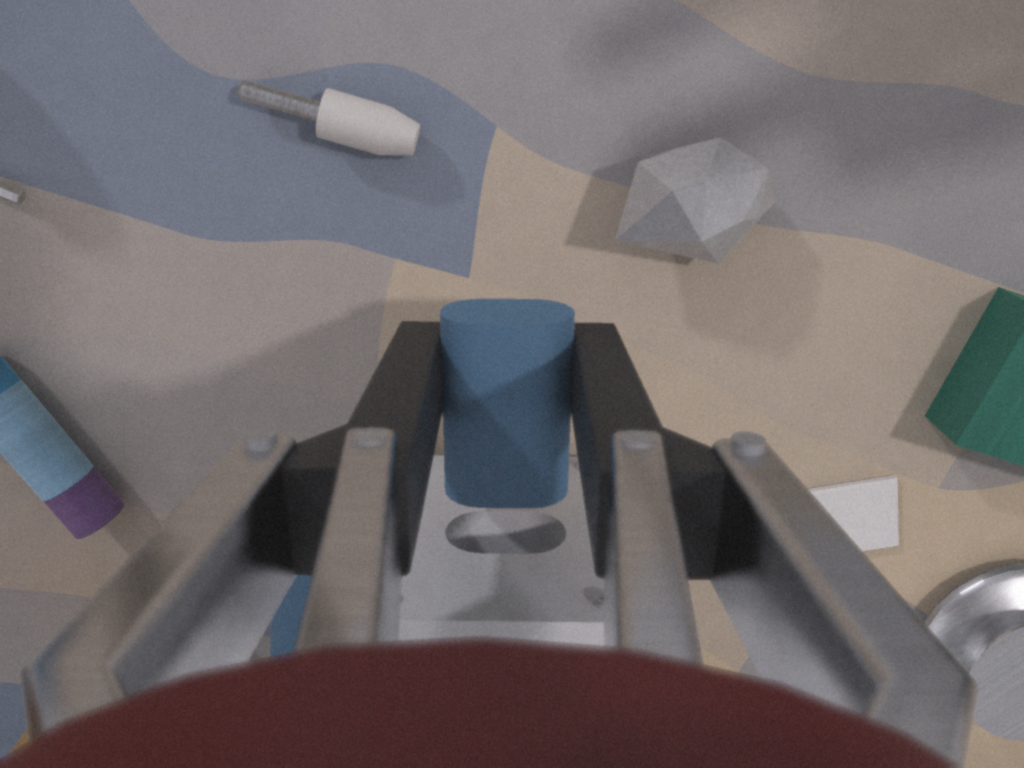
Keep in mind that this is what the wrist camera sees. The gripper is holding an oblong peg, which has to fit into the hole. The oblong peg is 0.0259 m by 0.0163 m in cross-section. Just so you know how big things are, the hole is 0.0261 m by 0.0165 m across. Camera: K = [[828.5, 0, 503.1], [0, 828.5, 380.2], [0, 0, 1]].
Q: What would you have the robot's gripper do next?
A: It's lined up and straight, so guide it straight in.
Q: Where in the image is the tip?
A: (506, 487)
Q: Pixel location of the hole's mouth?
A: (505, 531)
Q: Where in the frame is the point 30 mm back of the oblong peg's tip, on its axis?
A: (507, 354)
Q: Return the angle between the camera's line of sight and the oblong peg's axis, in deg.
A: 60 deg
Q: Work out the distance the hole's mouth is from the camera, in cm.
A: 18.1 cm
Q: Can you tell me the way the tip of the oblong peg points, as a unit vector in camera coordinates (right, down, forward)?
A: [0.00, 0.92, 0.39]
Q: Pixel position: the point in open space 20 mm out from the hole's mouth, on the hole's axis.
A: (506, 448)
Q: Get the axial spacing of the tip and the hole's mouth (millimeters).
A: 11 mm
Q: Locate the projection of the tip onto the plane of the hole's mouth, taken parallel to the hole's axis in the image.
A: (506, 531)
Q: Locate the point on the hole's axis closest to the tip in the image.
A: (505, 487)
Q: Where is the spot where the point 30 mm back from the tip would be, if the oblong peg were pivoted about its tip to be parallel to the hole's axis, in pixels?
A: (507, 354)
